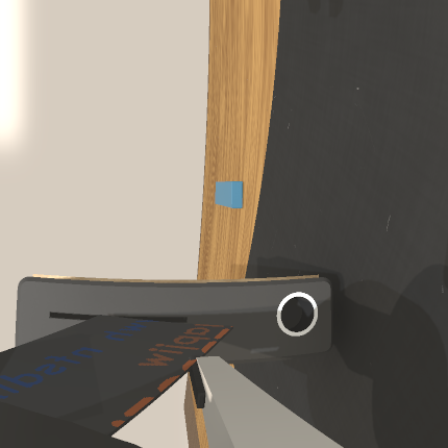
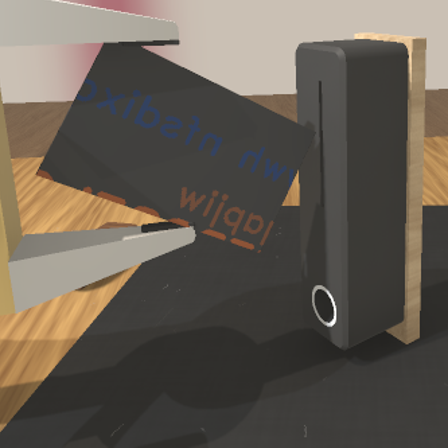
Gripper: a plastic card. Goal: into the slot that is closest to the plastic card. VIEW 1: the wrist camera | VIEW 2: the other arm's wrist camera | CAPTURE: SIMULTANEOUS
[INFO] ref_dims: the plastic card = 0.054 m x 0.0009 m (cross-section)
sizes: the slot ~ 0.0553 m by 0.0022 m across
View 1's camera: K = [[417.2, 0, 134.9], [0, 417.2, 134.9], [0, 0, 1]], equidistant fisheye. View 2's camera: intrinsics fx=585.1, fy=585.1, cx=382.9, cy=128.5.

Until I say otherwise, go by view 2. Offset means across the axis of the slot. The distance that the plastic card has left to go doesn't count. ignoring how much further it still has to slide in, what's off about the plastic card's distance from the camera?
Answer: it's too far
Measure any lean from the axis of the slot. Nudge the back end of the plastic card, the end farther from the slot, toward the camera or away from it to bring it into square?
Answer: Toward the camera
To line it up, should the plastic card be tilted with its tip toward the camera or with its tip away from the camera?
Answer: Tilt it 2° with its tip away from the camera.
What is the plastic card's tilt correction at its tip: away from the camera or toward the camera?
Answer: The tip needs 2° away from the camera.
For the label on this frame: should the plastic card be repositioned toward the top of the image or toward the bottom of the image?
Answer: Top
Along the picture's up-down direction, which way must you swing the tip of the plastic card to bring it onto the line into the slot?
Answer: Upward
